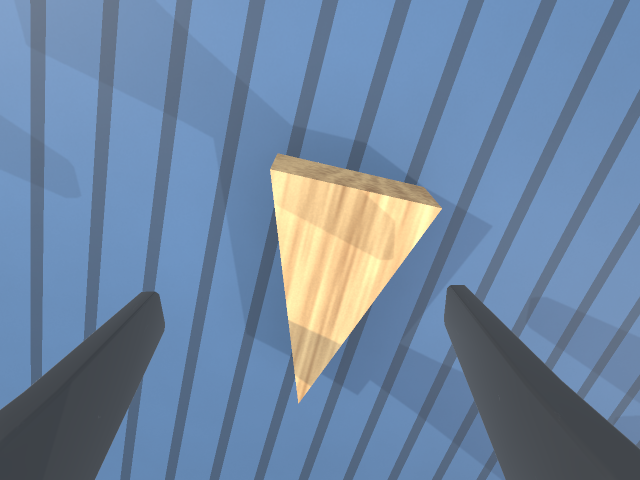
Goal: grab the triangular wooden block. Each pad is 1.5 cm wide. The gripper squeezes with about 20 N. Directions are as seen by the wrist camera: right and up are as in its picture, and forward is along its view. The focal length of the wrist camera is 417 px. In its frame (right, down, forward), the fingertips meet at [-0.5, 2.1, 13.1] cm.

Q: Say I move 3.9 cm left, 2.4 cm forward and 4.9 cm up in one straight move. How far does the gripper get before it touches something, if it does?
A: About 3.1 cm

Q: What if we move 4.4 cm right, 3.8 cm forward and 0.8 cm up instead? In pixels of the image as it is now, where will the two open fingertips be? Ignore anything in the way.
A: [306, 273] and [525, 268]

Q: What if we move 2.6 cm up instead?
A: [162, 225] and [445, 219]
